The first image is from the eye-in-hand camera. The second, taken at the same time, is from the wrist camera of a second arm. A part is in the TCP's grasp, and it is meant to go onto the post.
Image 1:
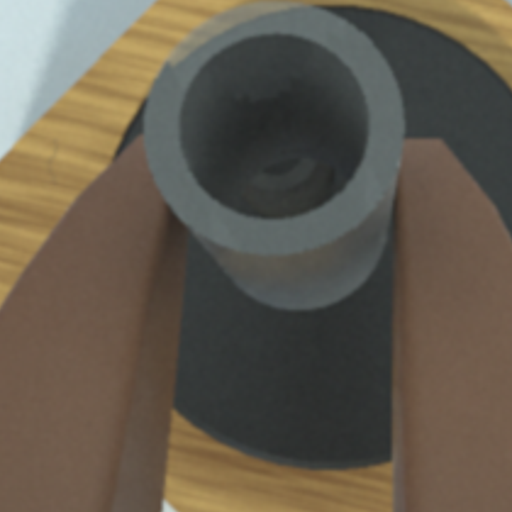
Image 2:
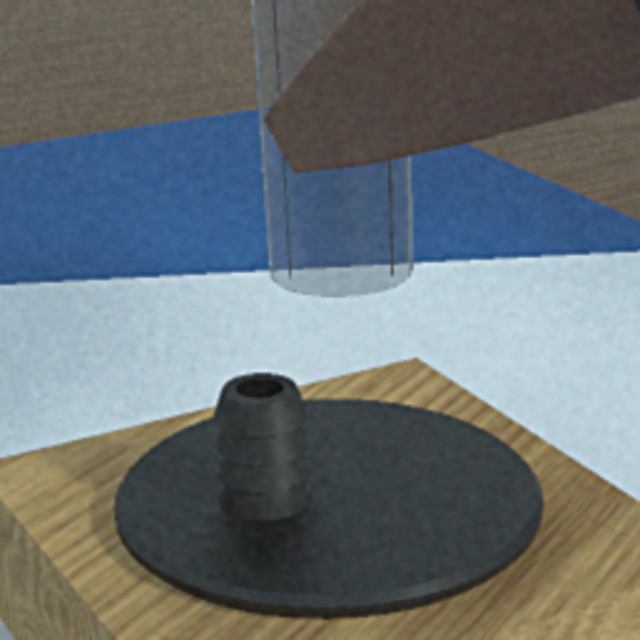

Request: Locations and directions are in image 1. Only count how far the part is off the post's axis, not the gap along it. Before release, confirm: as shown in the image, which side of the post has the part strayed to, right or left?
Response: Right

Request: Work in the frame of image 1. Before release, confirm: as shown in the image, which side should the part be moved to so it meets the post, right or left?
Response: Left

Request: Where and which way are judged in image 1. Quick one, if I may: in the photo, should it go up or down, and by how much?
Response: Up, 9.9 mm

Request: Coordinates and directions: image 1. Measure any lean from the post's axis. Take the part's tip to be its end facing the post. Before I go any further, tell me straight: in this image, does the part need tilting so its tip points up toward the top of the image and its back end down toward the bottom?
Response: Yes

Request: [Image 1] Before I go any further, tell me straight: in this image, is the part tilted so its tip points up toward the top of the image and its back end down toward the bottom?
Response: No

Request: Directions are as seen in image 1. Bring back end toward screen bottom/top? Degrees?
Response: Toward screen bottom, 2°
